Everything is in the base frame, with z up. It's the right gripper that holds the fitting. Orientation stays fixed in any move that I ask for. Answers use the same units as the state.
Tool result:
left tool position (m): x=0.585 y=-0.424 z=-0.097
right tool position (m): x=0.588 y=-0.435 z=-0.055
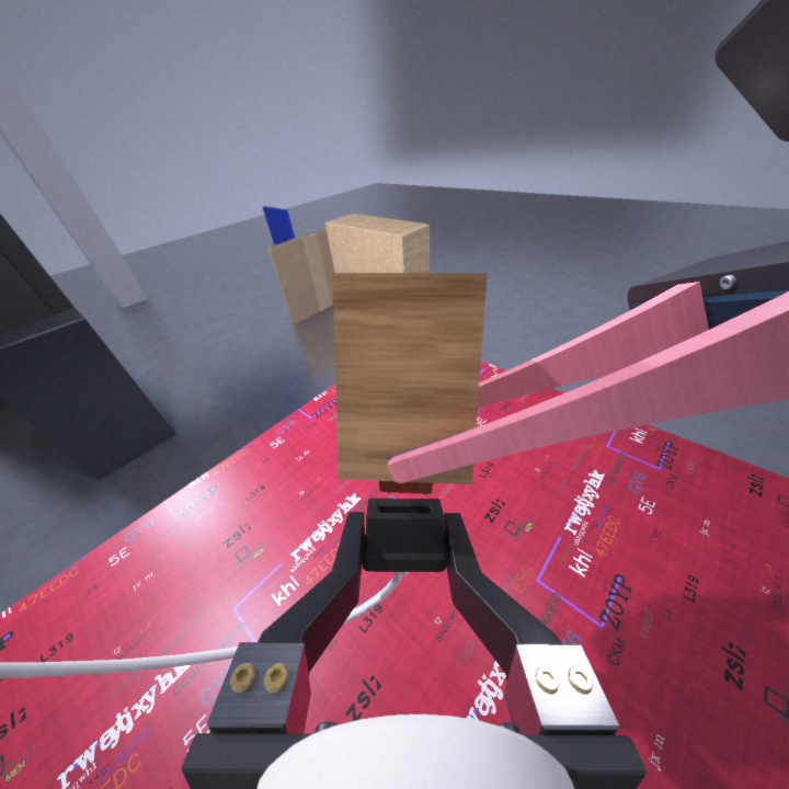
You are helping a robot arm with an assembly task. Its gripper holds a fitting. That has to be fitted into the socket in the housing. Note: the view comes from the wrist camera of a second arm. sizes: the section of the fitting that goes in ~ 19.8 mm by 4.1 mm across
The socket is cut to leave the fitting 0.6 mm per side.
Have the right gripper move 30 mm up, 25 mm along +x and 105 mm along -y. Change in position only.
x=0.025 y=-0.105 z=0.030
